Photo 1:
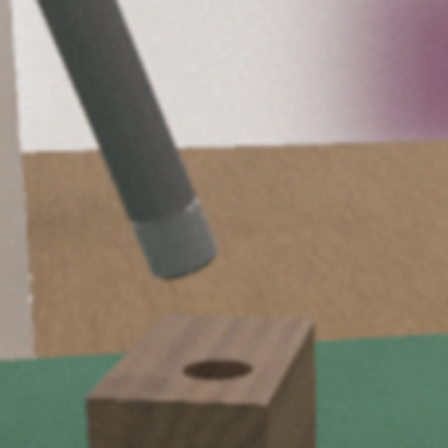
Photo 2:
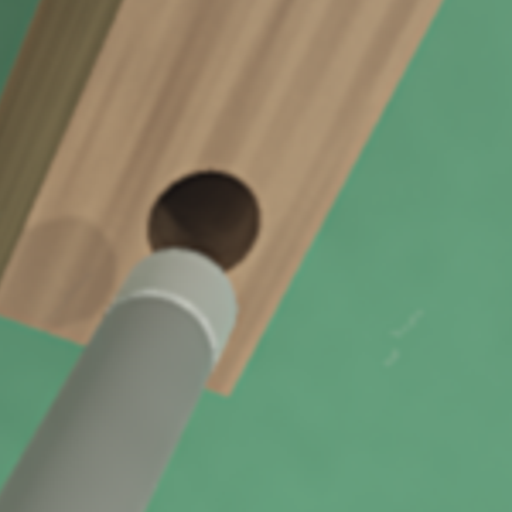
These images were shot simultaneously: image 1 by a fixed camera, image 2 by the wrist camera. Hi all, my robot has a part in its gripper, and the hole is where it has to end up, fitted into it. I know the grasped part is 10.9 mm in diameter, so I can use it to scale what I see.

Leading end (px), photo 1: (187, 267)
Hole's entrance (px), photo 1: (217, 369)
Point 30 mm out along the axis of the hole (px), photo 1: (212, 182)
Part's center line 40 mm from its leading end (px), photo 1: (84, 19)
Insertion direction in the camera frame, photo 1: [-0.01, 0.96, 0.28]
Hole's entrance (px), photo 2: (203, 225)
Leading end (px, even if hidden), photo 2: (180, 300)
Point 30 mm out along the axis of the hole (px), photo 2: (245, 368)
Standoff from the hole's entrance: 16.9 mm
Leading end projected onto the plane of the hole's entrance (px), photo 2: (161, 225)
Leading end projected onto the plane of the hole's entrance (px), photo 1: (191, 371)
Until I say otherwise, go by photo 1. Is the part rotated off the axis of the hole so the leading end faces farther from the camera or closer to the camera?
Farther
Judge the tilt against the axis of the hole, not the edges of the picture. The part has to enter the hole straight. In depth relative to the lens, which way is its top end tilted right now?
Toward the lens
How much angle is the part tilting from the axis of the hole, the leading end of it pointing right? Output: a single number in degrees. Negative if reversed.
19.5
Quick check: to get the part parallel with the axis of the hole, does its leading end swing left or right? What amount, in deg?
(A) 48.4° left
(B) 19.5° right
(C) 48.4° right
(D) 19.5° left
D
